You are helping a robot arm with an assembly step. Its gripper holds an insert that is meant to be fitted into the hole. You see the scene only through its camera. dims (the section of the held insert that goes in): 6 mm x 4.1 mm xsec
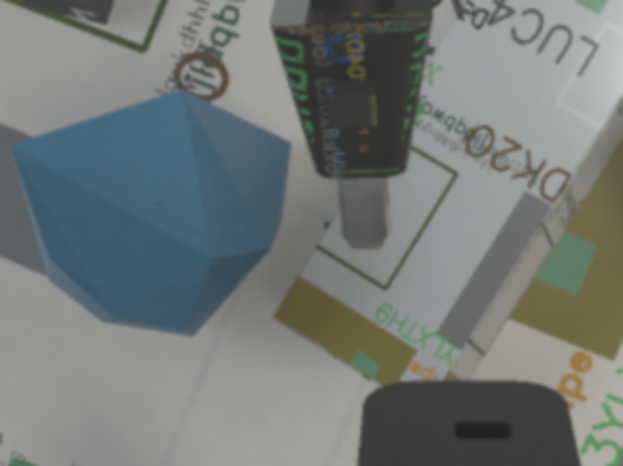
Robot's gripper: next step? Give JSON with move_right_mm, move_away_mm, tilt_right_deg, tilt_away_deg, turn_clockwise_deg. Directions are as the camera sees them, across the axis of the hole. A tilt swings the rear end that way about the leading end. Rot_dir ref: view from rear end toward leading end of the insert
{"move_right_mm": 13.8, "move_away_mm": -22.8, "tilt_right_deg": 1, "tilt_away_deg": 9, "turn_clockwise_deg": 0}
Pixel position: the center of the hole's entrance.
[483, 430]
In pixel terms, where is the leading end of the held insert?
[367, 244]
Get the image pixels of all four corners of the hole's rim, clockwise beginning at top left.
[455, 421], [510, 421], [512, 439], [456, 439]
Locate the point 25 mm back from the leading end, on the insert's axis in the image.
[354, 40]
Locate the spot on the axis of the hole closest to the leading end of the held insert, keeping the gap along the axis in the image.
[486, 315]
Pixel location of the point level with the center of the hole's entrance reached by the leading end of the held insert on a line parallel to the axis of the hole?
[369, 348]
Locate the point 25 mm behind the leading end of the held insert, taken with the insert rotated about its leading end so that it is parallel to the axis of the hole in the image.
[361, 30]
